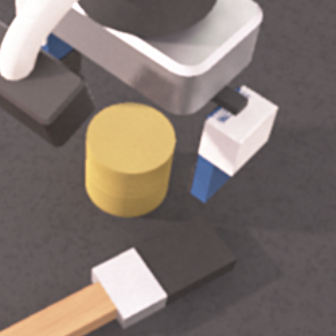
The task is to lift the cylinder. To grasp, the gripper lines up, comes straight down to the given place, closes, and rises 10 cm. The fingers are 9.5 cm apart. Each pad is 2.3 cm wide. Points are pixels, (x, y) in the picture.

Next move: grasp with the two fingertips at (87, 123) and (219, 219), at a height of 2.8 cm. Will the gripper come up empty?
No.
